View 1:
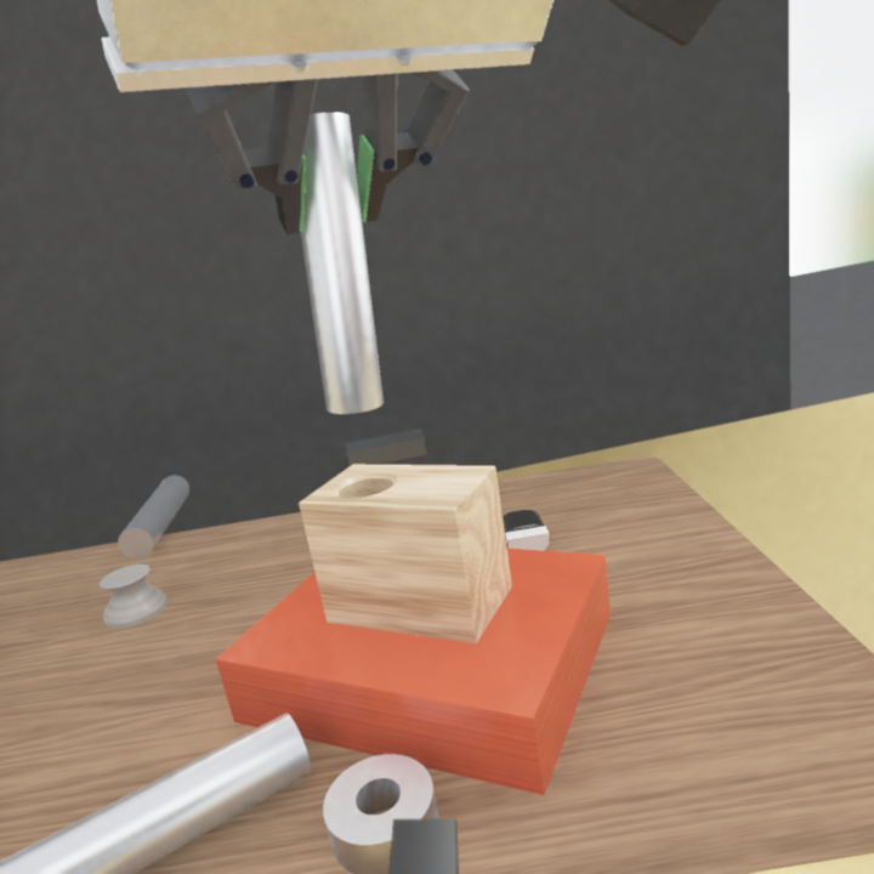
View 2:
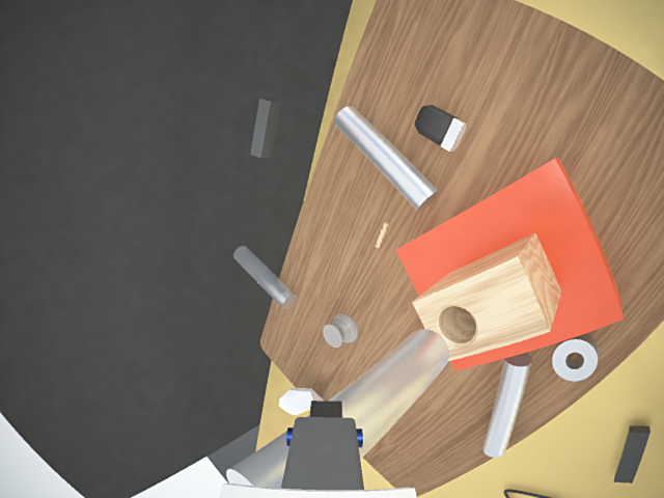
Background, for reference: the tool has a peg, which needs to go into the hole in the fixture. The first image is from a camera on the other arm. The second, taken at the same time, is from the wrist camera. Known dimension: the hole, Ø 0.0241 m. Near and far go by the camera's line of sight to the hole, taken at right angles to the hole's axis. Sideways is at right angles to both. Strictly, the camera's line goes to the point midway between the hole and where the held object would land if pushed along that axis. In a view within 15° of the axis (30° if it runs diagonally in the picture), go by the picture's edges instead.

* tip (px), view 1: [355, 405]
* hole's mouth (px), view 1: [365, 484]
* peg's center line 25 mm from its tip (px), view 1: [347, 346]
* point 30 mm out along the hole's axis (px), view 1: [351, 418]
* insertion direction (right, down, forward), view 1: [0.16, 0.94, 0.30]
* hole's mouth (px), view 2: [455, 326]
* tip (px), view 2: [427, 350]
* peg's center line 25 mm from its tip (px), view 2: [403, 375]
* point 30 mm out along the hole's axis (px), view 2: [432, 351]
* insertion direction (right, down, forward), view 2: [0.67, -0.25, 0.70]
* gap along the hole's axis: 34.6 mm
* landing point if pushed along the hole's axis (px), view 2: [455, 321]
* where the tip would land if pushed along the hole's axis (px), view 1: [370, 482]
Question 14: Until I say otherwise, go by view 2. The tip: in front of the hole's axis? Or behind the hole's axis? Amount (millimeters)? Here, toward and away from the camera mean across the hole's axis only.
in front, 2.1 mm
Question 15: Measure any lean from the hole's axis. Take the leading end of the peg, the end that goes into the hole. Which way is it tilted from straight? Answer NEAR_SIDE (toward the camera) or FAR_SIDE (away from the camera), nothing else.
FAR_SIDE
